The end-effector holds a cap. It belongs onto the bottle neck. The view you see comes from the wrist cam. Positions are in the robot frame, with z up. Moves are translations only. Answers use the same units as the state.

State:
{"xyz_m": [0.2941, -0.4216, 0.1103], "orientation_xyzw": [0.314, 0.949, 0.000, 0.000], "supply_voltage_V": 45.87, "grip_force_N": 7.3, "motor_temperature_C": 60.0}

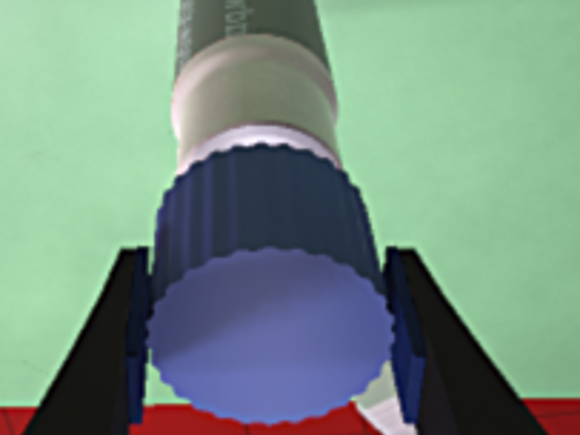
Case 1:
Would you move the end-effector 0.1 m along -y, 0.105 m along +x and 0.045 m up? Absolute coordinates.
[0.3991, -0.5216, 0.1553]
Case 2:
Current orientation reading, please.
[0.314, 0.949, 0.000, 0.000]
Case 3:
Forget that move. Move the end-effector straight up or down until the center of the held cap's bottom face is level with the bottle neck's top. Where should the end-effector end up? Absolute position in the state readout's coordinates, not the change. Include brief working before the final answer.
Now at [0.2941, -0.4216, 0.1103]
Move by [0.0000, 0.0000, -0.0091]
x: 0.2941 + 0.0000 = 0.2941
y: -0.4216 + 0.0000 = -0.4216
z: 0.1103 - 0.0091 = 0.1012
So: [0.2941, -0.4216, 0.1012]
